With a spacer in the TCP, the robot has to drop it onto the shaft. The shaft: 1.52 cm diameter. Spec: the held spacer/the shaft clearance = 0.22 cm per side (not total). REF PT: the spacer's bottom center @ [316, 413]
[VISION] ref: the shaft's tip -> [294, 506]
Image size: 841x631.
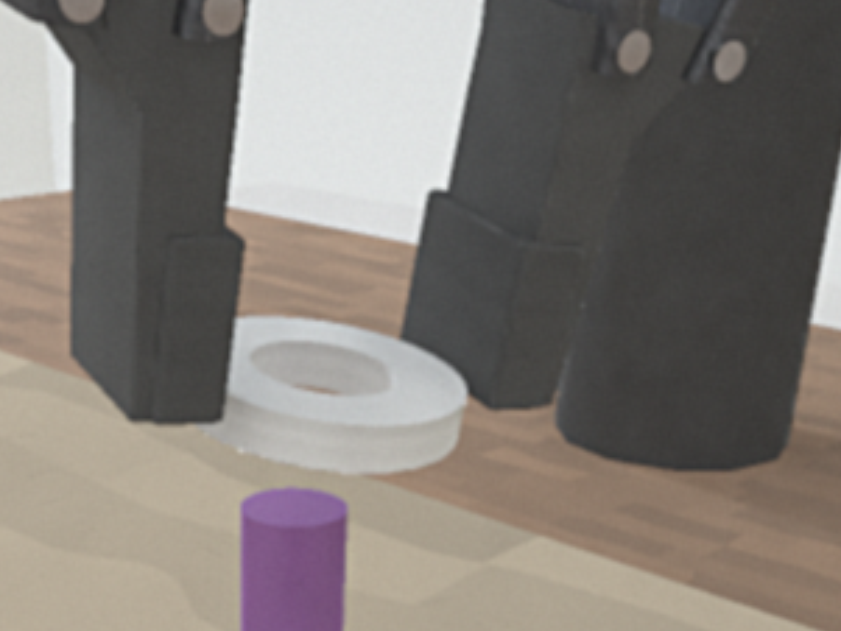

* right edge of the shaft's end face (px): [348, 507]
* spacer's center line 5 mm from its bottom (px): [321, 378]
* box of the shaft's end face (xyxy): [239, 487, 348, 526]
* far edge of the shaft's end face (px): [294, 487]
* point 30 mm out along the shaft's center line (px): [297, 290]
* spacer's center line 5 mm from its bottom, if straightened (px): [316, 376]
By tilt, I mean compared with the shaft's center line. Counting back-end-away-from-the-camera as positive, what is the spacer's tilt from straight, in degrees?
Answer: -4 degrees
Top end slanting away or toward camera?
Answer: toward
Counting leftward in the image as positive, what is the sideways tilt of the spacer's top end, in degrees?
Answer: -8°
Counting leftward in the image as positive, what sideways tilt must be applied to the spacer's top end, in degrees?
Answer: 8°
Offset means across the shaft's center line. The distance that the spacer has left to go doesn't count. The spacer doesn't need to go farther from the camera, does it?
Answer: Yes, it does.
